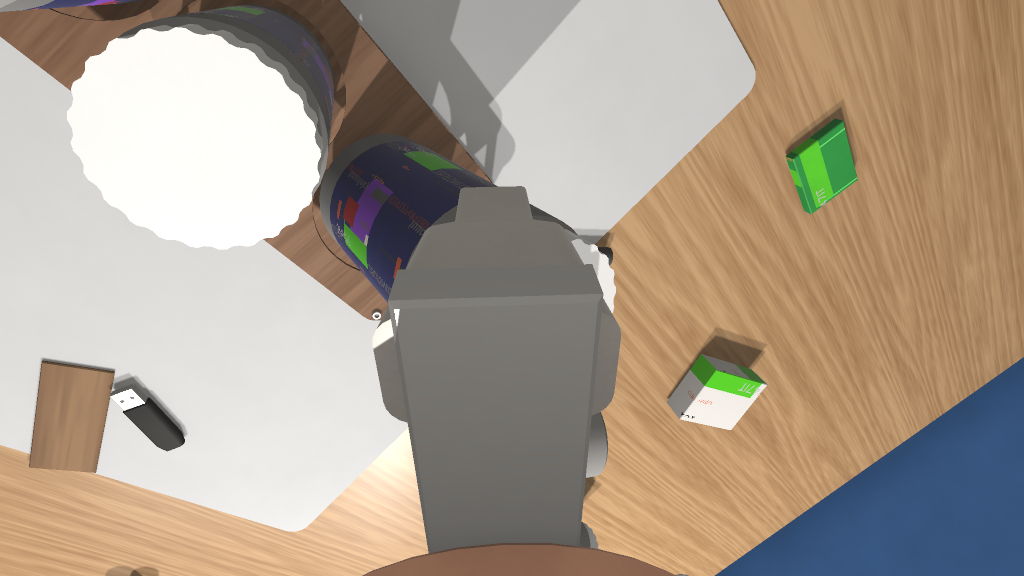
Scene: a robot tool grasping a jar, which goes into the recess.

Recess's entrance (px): [388, 213]
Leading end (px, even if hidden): [383, 197]
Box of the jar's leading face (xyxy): [323, 138, 436, 251]
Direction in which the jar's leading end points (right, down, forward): [-0.56, -0.43, 0.71]
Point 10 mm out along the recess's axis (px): [389, 221]
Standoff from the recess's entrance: 8.3 mm
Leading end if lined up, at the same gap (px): [389, 220]
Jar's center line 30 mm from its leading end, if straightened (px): [388, 223]
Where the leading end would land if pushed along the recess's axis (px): [382, 191]

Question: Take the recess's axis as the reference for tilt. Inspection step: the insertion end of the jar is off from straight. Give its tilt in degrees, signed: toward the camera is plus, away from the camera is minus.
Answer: 2°

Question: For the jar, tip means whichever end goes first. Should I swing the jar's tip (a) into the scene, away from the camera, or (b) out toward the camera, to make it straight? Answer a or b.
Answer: a

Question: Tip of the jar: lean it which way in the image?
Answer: Right

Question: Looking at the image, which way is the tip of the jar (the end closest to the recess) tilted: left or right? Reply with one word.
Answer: left

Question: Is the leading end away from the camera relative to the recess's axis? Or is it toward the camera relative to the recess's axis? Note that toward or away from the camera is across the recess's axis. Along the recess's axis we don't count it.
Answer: Toward

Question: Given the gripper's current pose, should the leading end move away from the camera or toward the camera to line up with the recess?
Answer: Away
